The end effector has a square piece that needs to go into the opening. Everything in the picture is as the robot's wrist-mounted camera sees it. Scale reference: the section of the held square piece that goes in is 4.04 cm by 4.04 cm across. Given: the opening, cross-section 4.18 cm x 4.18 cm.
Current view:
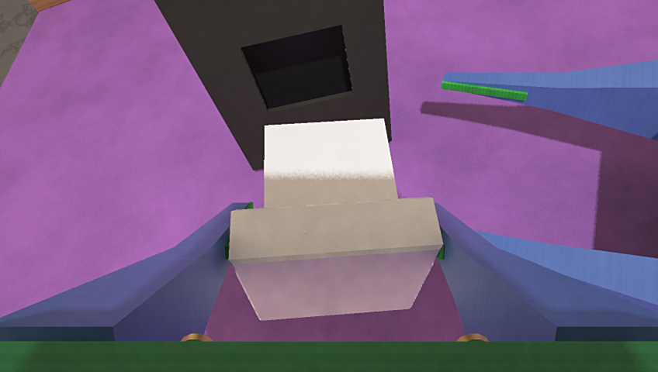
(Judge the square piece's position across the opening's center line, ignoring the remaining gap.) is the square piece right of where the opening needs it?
yes

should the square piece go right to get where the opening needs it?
no

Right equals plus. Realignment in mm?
-3.9 mm

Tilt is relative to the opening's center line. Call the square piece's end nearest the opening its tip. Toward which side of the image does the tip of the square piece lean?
Right

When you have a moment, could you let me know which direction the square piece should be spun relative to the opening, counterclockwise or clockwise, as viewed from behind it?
Counterclockwise

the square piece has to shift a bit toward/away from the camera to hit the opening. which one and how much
away, 3.2 mm
